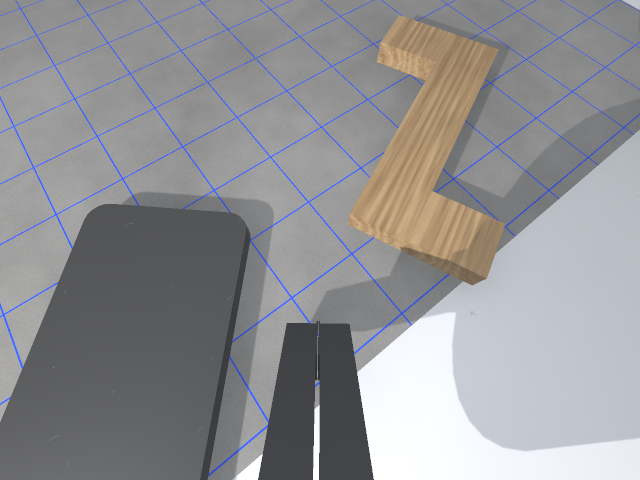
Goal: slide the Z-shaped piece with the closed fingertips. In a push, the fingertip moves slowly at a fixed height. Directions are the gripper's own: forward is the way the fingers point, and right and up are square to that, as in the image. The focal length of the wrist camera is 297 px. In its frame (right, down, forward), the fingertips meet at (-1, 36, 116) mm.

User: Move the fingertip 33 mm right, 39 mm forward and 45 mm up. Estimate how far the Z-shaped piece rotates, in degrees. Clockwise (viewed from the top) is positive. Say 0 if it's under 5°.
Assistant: 0
